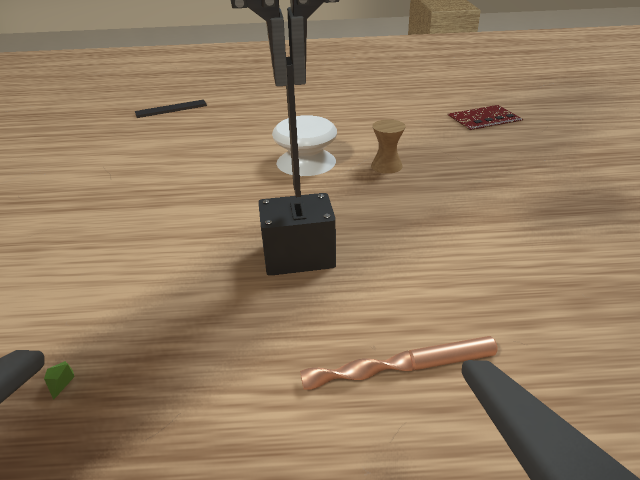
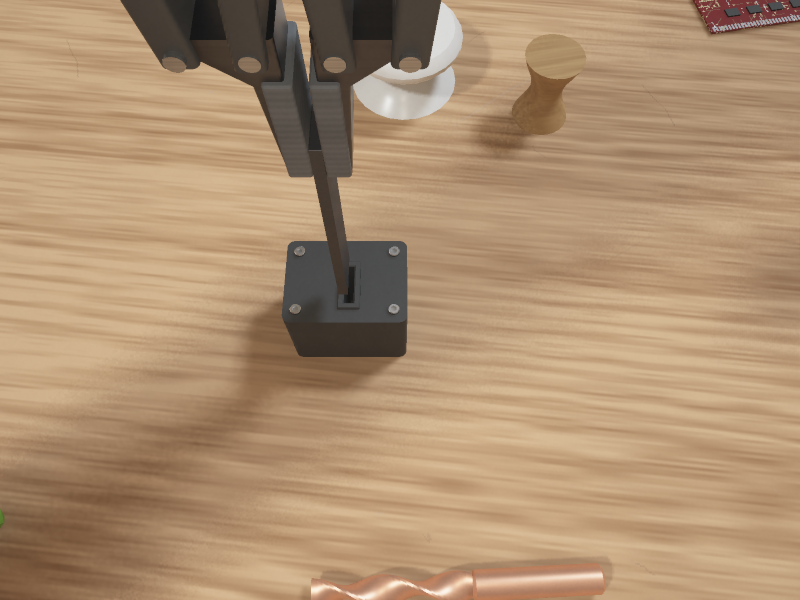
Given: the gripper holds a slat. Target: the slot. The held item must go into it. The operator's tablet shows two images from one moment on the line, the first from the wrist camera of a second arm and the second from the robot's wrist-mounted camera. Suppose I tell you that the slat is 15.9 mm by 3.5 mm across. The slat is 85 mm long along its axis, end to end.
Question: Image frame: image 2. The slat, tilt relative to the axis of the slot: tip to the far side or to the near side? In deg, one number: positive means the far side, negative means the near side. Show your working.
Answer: If it were straight, the slat would be seen about 27° from end-on
It's seen about 28° from end-on
Its upper end leans 28 - 27 = 1° to the far side, so its tip points to the near side
Answer: -1
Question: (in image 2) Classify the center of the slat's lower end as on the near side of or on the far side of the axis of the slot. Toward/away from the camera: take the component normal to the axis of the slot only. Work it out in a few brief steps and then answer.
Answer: Image 2: tip at (344, 275), slot at (349, 284)
Image 1: tip at (297, 191), slot at (298, 209)
Let g be the gap along the axis, d the offset away from image 2's camera, and s the offset to the right in image 2
s ≈ -1.4 mm
In image 2 it looks 3.4 mm out along the axis: 0.45 g + 0.89 d + 0.01 s = 3.4
In image 1 it looks 12.2 mm out along the axis: 0.84 g + 0.52 d + 0.14 s = 12.2
Solving: g = 18.0 mm, d = -5.3 mm
Answer: Near side
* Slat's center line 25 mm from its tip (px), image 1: (294, 157)
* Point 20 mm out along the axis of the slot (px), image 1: (296, 184)
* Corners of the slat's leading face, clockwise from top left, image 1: (293, 185), (298, 184), (301, 196), (295, 197)
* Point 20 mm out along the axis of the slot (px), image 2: (345, 260)
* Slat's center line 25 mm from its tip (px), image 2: (338, 242)
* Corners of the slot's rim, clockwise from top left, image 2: (344, 266), (354, 266), (353, 302), (343, 302)
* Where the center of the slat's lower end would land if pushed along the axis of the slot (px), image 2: (347, 295)
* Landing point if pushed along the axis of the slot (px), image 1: (298, 213)
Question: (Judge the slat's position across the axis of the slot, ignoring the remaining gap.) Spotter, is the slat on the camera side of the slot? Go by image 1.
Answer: Yes
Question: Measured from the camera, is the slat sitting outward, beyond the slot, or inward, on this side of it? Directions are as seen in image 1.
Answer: Inward
